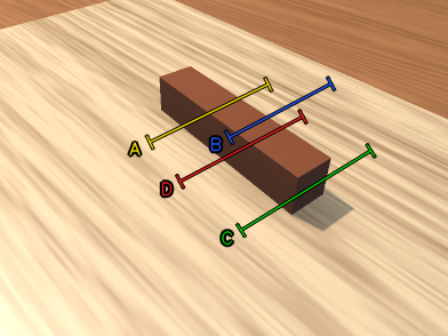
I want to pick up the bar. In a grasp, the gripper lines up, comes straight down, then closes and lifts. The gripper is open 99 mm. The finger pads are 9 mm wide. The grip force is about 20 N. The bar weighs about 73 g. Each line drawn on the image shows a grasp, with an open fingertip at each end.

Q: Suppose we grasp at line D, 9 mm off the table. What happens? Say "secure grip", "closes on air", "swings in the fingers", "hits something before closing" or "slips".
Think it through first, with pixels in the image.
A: Open fingertips: [180, 181] and [302, 116]
Way in: clear.
The fingers overlap it by 17 mm from their tips.
Width at the pads: 25 mm
Once gripped, the pads press on it head-on.
Weight: about 73 g
Center of mass: [234, 130], 12 mm horizontally from the middle of where it's gripped
The pads can hold that.
Answer: secure grip
